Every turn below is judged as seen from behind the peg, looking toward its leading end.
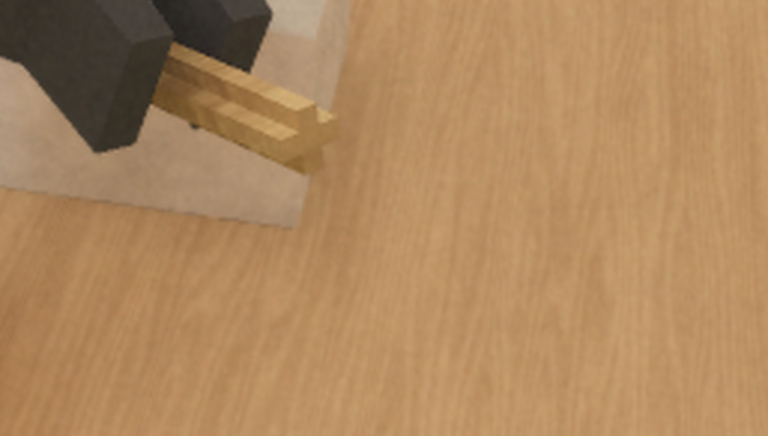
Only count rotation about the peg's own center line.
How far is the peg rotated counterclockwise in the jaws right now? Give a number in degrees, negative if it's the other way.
-7
